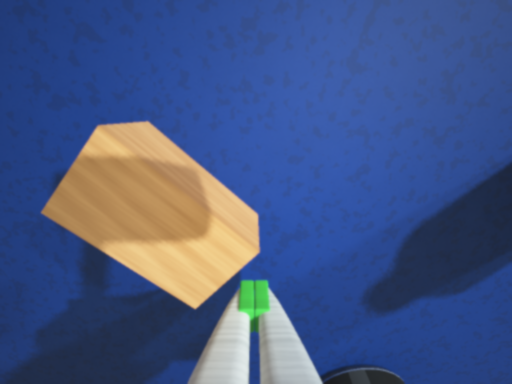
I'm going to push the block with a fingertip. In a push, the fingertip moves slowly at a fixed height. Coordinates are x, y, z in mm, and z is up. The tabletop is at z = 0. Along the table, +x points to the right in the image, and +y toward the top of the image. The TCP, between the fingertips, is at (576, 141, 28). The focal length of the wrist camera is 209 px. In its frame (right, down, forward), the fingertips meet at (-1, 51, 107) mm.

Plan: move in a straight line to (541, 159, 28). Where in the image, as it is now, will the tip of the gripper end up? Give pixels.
(181, 263)

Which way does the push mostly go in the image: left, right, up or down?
left

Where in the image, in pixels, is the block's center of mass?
(171, 213)

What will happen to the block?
It slides, and turns clockwise by about 20° (seen from above).

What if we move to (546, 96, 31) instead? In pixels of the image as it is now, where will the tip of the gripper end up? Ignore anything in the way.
(202, 355)
